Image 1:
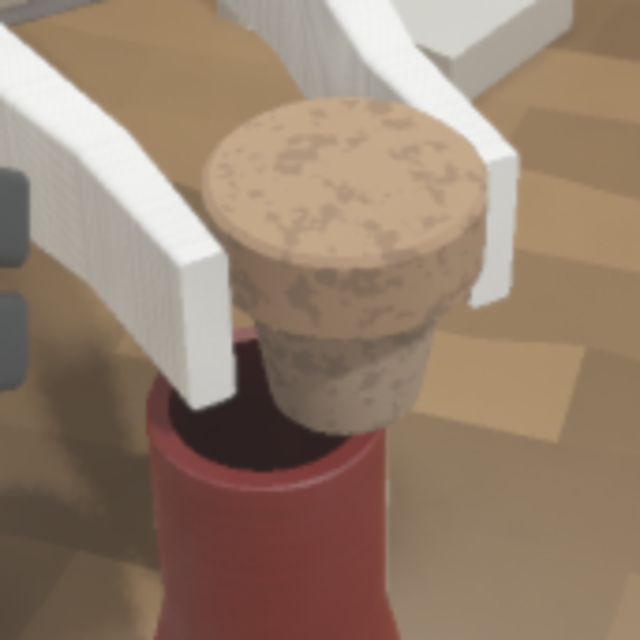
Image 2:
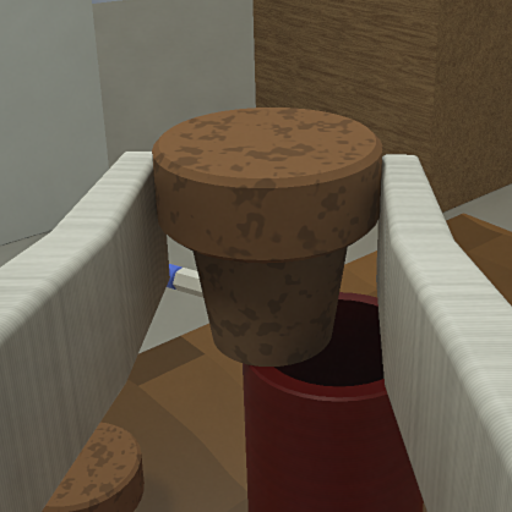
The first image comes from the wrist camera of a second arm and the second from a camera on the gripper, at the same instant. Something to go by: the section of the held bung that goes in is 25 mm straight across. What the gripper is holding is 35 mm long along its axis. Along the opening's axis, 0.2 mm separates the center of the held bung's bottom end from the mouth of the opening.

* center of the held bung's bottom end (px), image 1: x=345, y=382
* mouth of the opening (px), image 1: x=265, y=402
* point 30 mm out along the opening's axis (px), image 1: x=258, y=222
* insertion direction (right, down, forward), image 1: [0.03, 0.77, 0.64]
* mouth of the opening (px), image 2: x=337, y=339
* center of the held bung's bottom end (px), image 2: x=272, y=331
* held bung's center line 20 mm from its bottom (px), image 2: x=270, y=224
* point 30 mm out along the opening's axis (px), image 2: x=340, y=172
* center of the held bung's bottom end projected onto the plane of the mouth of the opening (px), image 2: x=272, y=332
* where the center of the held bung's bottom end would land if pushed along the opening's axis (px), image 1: x=345, y=382
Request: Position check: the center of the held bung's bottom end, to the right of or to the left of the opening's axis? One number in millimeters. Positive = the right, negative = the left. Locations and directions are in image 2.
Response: -11.0
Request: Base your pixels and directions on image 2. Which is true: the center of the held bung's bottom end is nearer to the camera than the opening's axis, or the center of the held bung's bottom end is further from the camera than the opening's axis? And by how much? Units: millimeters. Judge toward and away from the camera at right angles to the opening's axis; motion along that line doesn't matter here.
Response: 2.2 mm further
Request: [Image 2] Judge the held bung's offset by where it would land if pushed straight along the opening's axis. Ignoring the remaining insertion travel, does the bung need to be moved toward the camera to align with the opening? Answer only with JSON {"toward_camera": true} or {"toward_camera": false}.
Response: {"toward_camera": true}
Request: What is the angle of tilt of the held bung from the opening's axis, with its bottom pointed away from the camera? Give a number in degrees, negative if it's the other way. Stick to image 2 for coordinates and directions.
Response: 0
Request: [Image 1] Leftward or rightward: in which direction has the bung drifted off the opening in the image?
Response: Rightward
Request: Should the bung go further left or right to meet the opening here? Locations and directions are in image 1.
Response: left
